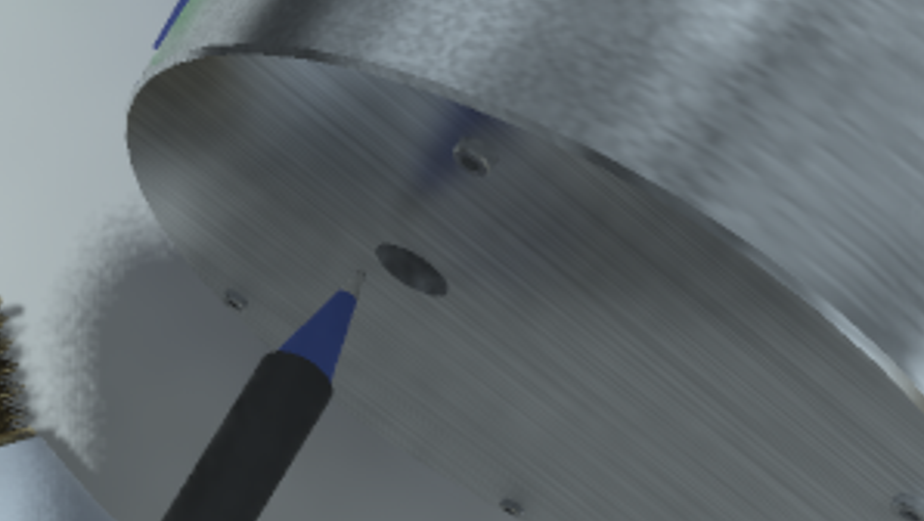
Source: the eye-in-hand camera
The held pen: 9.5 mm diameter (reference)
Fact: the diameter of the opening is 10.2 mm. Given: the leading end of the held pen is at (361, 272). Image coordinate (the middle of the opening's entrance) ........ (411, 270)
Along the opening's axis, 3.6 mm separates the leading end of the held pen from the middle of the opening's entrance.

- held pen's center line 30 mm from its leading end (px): (237, 473)
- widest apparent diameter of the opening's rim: 84 px
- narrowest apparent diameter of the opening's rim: 31 px
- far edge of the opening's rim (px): (402, 282)
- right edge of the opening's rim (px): (447, 293)
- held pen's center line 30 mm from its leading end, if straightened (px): (214, 486)
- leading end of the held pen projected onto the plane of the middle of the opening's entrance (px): (380, 246)
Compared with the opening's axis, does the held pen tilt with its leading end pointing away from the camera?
yes
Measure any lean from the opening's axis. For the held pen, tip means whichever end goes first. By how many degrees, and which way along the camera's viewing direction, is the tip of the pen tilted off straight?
17° away from the camera
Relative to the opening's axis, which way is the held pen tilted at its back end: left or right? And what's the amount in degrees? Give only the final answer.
right, 3°
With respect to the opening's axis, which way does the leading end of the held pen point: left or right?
left
